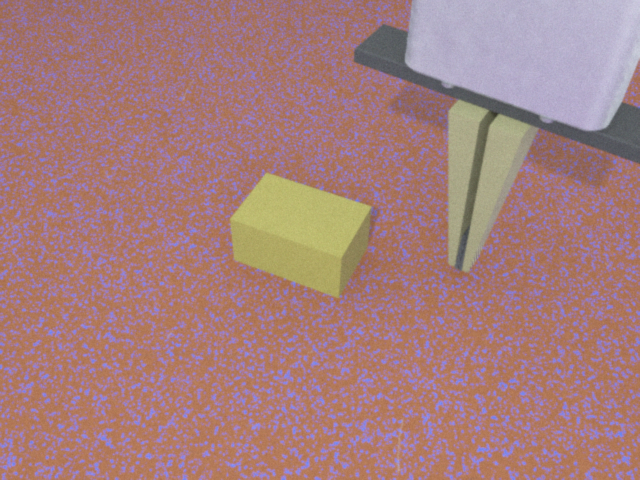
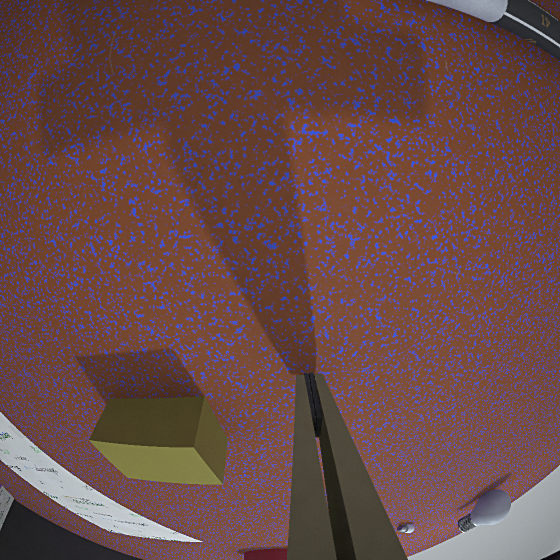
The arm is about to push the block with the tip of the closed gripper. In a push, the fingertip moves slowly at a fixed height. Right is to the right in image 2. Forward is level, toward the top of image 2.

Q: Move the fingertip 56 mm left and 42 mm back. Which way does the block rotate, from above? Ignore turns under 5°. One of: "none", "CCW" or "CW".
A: CW

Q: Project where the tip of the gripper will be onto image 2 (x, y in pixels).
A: (180, 441)

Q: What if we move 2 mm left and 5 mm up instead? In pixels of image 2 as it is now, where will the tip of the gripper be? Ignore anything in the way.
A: (305, 393)
